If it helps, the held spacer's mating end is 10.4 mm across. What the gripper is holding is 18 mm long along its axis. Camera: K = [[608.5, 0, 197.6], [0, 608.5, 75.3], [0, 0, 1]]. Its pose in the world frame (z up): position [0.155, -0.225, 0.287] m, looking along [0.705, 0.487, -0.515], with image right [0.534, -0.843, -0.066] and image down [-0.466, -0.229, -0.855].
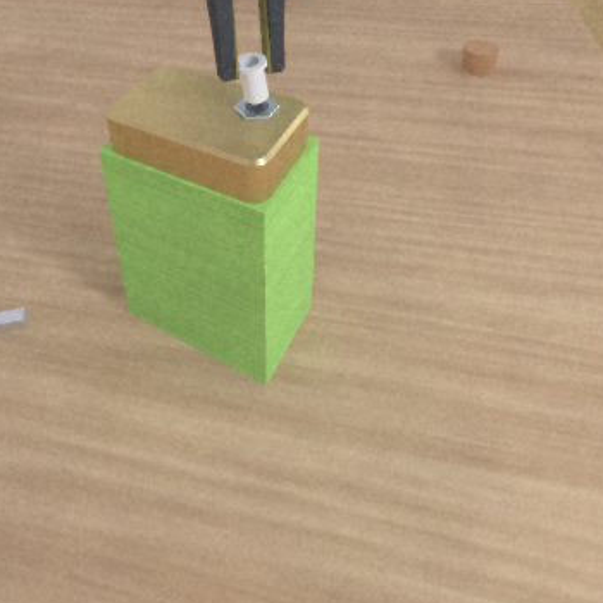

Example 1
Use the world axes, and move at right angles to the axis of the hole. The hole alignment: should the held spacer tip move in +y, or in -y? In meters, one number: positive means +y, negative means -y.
0.0000
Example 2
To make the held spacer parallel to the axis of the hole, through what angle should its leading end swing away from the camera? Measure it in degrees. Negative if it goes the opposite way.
-3
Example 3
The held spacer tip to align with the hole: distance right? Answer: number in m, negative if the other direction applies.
-0.0001
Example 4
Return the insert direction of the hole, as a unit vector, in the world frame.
[0.00, 0.00, -1.00]
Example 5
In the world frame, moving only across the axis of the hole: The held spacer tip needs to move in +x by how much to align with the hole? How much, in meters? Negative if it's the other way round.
-0.0002
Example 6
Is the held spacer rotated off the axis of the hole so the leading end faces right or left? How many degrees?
right, 8°
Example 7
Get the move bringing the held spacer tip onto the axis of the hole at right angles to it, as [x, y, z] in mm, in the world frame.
[-0.2, 0.0, 0.0]
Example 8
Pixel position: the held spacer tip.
(256, 96)
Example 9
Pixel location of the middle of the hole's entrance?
(256, 105)
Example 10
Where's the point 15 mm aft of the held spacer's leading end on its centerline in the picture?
(250, 68)
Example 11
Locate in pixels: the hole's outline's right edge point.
(269, 105)
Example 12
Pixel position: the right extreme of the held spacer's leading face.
(268, 95)
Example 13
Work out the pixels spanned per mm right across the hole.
2.3
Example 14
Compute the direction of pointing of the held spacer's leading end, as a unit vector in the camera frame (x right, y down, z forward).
[0.21, 0.82, 0.54]
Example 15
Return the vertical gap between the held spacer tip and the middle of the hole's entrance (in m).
0.0045 m
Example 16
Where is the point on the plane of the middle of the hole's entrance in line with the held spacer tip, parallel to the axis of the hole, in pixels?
(256, 105)
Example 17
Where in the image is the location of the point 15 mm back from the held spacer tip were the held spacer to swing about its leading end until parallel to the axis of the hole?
(256, 66)
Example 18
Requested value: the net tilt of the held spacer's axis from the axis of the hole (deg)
9°
